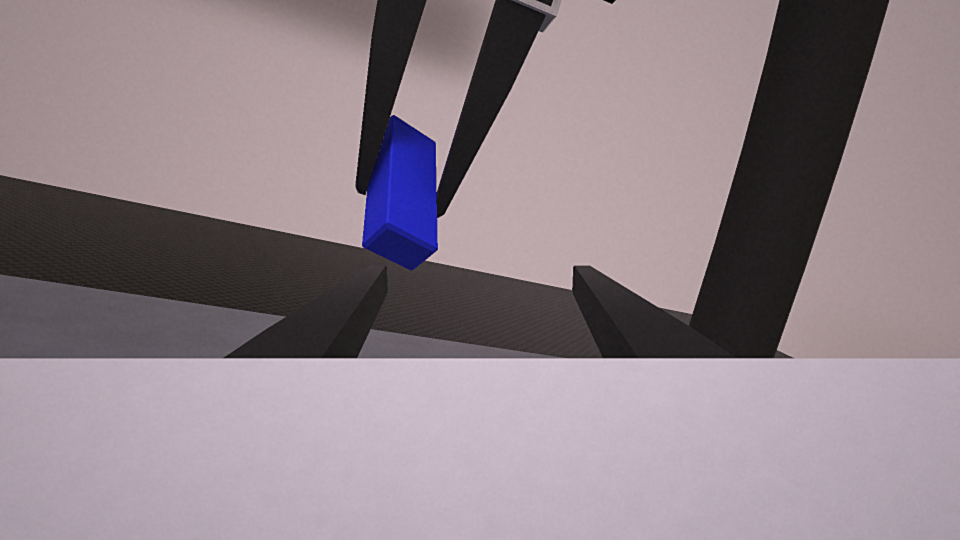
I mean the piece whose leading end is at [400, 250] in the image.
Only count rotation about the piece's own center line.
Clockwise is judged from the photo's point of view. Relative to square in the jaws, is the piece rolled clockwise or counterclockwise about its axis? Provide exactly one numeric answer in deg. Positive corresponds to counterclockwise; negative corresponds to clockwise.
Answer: -22

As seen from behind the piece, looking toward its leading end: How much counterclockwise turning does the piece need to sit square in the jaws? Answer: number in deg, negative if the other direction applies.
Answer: -22

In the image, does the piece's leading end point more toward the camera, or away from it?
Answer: toward

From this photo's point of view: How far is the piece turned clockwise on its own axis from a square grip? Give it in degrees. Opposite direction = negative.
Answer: 22
